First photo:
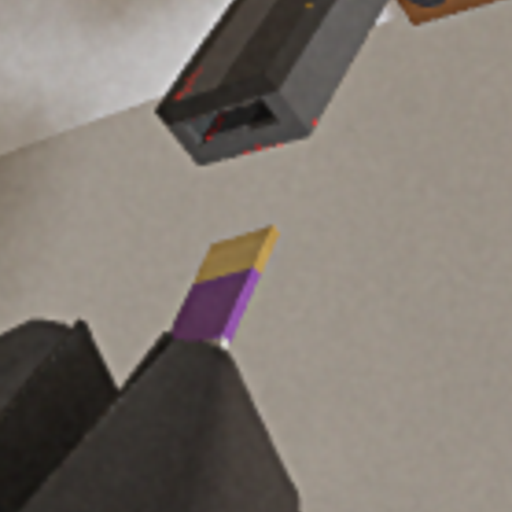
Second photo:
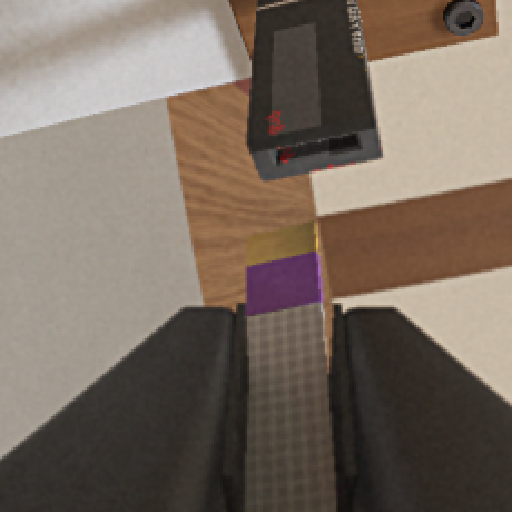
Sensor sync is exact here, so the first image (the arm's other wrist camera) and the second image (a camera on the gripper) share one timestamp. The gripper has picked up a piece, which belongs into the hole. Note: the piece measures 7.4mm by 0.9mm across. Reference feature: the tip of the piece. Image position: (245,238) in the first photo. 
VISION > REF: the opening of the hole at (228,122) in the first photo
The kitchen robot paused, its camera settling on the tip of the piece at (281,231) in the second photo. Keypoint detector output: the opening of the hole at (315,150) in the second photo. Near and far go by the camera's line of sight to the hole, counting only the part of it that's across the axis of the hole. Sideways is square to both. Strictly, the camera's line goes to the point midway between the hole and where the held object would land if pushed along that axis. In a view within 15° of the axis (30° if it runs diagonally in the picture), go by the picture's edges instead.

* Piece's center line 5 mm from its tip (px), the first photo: (220,290)
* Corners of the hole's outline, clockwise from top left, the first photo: (186,125), (261,102), (274,119), (199,141)
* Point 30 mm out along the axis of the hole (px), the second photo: (327,463)
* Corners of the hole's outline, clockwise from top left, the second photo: (271,152), (356,135), (359,147), (276,163)
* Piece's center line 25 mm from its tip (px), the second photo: (289,460)
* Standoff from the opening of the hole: 1.2 mm
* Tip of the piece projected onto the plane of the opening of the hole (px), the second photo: (281,222)
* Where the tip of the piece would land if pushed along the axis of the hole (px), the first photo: (251,226)

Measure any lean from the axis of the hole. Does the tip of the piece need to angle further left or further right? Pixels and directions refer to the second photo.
Further right

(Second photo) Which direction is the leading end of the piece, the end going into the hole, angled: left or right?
left

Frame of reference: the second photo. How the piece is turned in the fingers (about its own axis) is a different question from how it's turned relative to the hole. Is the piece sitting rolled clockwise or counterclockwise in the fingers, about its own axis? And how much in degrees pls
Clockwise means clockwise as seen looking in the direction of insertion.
Counterclockwise, 18°

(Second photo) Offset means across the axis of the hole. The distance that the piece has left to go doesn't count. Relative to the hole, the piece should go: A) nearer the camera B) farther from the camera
A

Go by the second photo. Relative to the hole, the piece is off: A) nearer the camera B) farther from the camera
B

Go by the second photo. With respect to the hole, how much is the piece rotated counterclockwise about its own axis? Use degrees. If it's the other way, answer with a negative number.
3

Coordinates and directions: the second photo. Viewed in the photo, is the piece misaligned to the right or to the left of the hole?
Left

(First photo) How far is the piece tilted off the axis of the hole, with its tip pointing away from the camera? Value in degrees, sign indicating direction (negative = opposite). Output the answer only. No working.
2
